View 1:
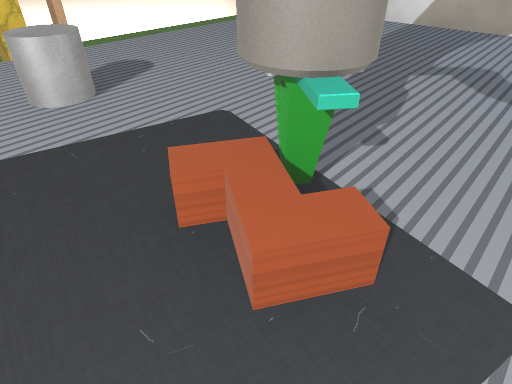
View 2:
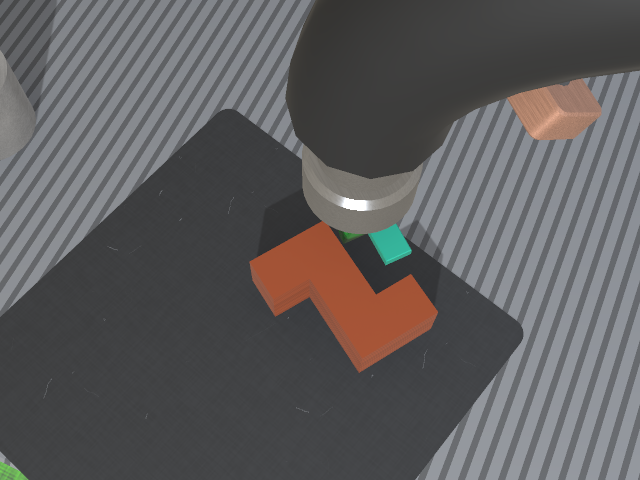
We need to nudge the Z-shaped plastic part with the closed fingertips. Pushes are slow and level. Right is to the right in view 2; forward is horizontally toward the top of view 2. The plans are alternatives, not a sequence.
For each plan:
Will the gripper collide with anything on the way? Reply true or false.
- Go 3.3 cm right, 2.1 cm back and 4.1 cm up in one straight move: false
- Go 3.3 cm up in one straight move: false
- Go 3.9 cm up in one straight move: false
